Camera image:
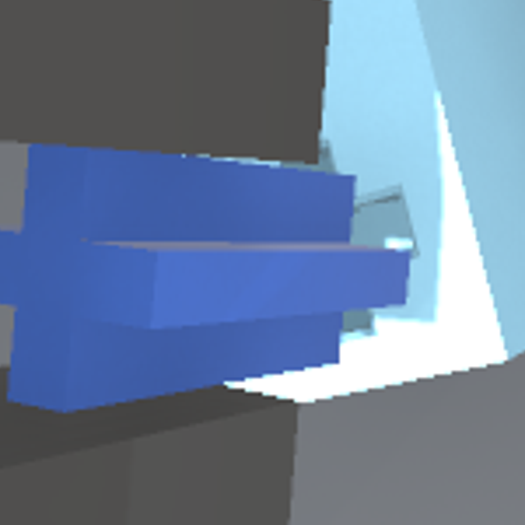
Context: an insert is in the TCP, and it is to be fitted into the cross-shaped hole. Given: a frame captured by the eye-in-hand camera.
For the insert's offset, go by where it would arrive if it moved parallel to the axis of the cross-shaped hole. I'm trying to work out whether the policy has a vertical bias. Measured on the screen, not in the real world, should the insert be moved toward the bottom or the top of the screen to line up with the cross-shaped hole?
Top
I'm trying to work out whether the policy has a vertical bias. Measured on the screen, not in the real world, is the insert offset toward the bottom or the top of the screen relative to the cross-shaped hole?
Bottom
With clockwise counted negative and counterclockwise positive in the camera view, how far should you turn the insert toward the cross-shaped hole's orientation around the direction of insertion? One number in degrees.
+19°
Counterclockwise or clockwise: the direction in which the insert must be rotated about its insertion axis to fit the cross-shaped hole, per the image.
counterclockwise
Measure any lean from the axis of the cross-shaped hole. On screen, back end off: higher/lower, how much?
Higher, 6°
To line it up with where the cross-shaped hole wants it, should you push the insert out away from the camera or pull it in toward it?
Push out
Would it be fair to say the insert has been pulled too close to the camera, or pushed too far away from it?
pulled
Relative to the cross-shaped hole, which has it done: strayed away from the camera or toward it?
toward
